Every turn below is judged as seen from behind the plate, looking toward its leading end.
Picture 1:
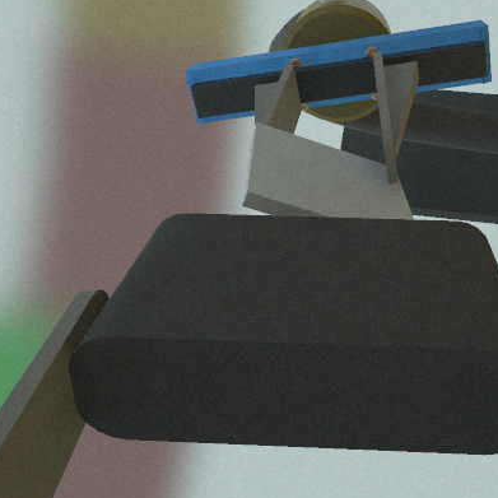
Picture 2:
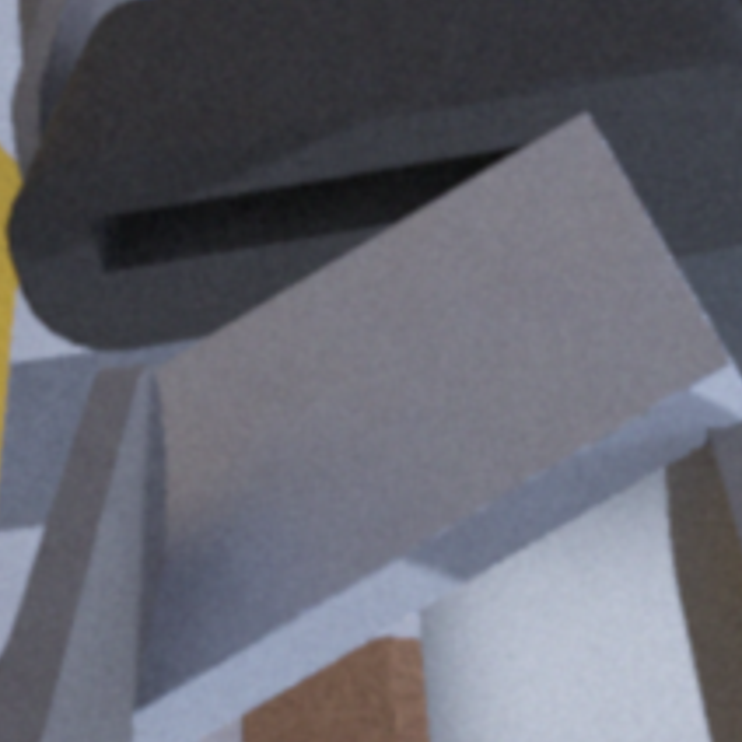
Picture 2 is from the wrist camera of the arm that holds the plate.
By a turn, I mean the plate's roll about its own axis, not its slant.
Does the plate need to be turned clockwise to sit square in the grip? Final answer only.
Yes
